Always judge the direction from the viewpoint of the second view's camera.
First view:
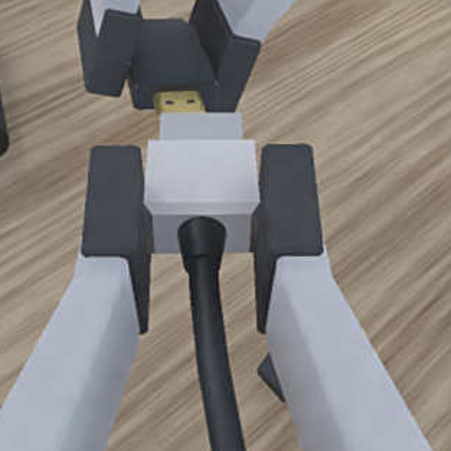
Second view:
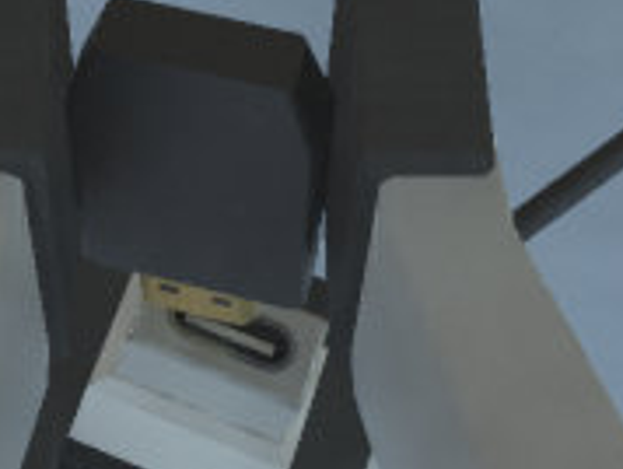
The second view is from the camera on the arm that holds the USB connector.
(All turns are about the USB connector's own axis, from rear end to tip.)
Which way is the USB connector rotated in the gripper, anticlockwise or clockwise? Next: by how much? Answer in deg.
clockwise, 14.5°
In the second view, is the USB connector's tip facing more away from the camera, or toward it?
away
